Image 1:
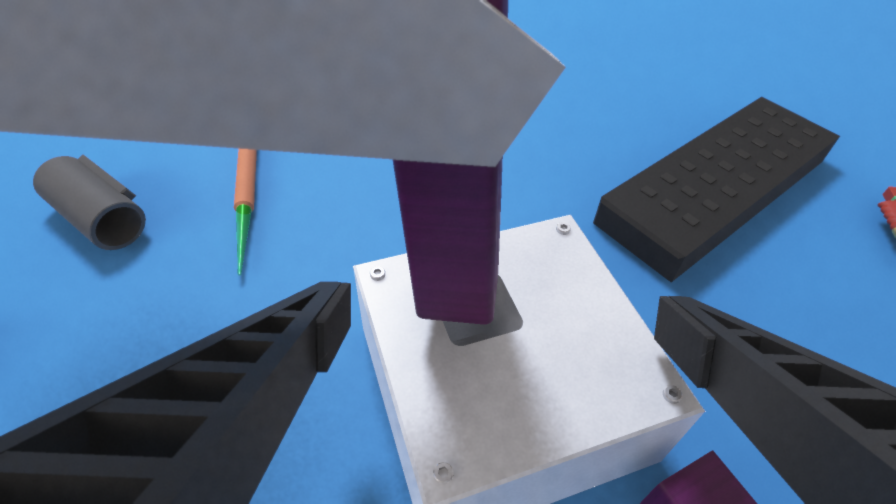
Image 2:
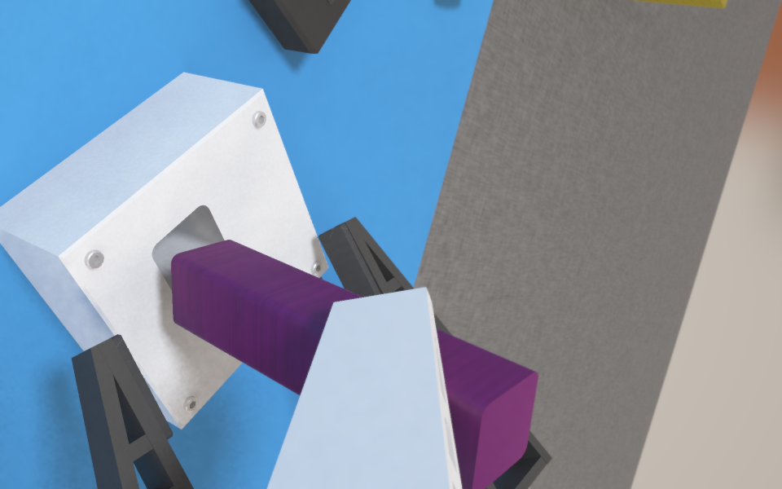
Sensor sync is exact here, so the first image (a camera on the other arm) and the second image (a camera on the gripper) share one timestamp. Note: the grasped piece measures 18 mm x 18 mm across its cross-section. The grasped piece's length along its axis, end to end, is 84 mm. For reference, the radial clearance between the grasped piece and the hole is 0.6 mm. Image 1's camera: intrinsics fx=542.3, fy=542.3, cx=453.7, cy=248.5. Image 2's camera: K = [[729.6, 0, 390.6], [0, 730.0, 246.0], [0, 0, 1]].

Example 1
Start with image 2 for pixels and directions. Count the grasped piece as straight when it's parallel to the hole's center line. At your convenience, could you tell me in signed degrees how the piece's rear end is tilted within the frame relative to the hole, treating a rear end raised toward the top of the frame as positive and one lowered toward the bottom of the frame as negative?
-2°
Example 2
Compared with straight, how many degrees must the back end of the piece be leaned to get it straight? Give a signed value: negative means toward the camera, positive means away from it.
+4°
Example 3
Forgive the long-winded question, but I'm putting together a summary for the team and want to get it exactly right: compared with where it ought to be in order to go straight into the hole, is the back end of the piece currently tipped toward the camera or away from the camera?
Toward
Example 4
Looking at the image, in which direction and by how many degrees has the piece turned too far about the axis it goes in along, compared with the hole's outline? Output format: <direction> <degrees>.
clockwise 27
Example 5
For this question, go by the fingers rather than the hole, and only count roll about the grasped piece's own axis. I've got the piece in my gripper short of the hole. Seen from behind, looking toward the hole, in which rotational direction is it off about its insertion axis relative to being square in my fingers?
Clockwise
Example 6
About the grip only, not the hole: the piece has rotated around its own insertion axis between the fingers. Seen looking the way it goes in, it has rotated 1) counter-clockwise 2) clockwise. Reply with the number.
2
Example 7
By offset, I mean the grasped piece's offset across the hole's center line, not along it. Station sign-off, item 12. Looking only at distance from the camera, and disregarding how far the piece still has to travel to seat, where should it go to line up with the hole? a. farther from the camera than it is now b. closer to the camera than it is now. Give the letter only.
a
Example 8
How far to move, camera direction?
2.4 mm away from the camera.
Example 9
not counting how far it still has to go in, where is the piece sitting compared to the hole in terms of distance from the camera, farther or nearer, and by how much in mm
nearer, 2.4 mm
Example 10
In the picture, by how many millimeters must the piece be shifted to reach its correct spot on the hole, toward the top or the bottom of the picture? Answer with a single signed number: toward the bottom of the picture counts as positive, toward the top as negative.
-5.1 mm
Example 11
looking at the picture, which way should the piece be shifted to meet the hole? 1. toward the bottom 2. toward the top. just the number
2
